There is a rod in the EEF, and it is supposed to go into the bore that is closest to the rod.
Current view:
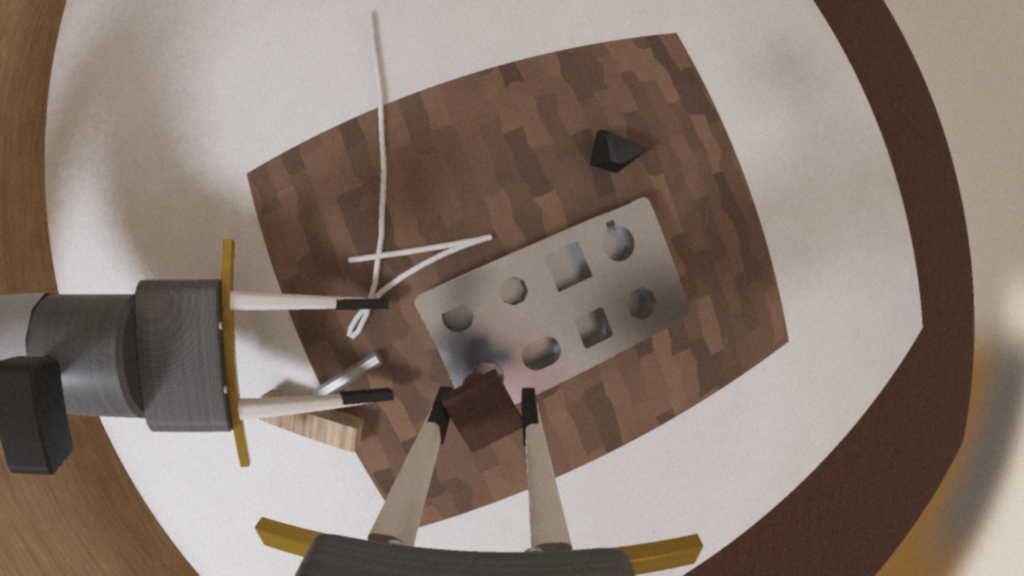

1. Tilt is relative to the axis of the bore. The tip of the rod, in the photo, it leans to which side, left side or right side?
left

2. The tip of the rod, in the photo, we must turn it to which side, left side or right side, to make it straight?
right

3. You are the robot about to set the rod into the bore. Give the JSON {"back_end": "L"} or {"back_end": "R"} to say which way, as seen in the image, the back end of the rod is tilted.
{"back_end": "R"}

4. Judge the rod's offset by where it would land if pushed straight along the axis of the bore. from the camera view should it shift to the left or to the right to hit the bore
to the right

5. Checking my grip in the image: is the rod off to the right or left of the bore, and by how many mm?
Left, 6 mm

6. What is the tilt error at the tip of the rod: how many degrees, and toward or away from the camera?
3° away from the camera

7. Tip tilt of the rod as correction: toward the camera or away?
As correction, the tip should be tilted 3° toward the camera.

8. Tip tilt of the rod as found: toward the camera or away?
As found, the tip is tilted 3° away from the camera.
